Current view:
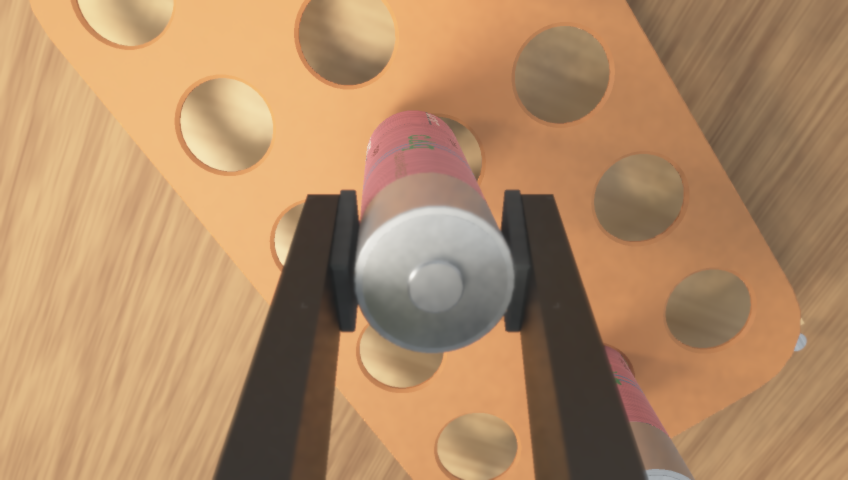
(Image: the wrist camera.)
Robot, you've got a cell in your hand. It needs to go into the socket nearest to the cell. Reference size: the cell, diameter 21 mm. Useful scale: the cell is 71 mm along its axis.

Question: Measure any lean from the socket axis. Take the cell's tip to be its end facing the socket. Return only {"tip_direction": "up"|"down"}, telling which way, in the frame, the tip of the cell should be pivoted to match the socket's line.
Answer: {"tip_direction": "down"}
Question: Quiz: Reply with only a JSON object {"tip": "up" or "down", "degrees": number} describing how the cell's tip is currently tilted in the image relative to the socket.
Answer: {"tip": "up", "degrees": 4}
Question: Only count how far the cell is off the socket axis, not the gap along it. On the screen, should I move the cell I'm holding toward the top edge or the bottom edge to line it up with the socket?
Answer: bottom
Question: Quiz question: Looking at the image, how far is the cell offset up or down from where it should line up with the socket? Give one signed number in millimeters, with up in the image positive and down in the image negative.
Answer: +3 mm
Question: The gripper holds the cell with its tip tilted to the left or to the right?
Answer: The tip is tilted to the left.
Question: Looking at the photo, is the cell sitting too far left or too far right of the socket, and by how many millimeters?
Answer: Too far left, 5 mm
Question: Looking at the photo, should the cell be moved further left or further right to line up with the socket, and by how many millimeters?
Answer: Further right, 5 mm
